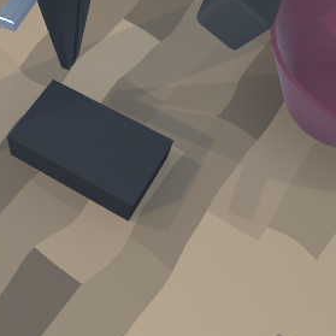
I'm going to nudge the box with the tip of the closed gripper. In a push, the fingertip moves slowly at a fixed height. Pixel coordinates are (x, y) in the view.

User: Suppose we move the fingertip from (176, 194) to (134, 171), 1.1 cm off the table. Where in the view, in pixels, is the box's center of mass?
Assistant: (89, 147)

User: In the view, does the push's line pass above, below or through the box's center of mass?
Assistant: Through it

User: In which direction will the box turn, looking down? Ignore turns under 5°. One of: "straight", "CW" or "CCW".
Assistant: straight
